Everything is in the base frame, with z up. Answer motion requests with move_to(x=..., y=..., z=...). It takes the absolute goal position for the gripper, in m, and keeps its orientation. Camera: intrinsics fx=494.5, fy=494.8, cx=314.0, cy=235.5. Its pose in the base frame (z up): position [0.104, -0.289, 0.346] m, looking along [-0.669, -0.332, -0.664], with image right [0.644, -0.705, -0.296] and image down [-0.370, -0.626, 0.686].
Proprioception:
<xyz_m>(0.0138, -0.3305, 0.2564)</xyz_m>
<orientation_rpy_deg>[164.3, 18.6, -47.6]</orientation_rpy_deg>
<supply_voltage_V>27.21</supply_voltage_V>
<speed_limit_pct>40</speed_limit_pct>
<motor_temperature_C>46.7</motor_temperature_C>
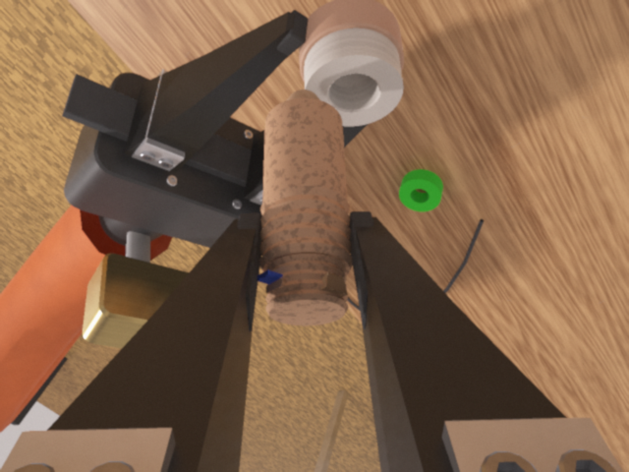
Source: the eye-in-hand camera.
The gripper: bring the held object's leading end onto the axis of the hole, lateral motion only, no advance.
move_to(x=0.0238, y=-0.3418, z=0.2512)

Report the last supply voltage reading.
27.21 V
